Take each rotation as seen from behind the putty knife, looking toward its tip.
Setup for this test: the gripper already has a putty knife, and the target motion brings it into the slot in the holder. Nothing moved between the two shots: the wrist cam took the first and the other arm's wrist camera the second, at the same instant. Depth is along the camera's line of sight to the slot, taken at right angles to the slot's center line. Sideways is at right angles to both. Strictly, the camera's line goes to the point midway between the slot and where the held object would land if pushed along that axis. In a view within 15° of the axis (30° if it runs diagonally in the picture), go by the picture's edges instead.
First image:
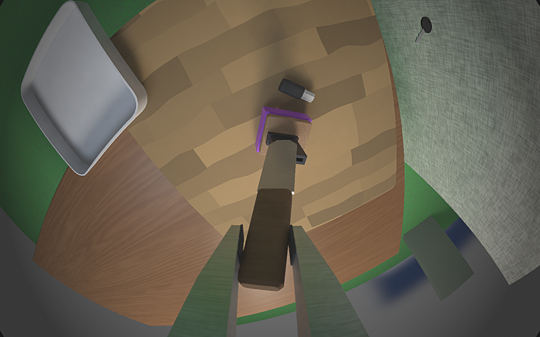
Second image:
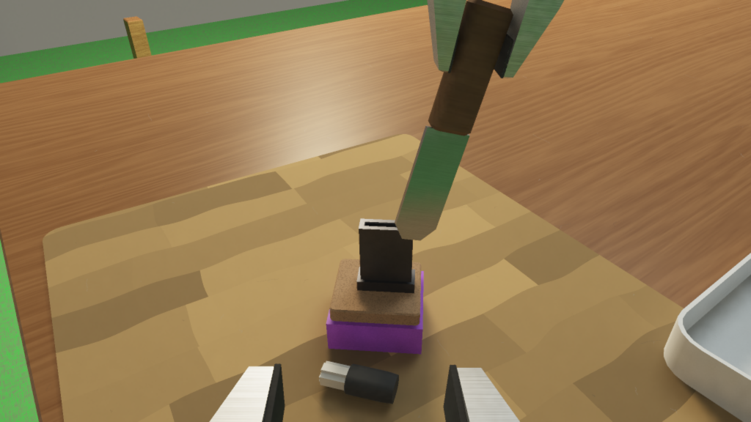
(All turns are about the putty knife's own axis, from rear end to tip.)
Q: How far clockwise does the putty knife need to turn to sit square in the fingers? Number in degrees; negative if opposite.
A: 9

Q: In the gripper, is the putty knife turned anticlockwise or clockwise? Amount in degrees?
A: 9° anticlockwise
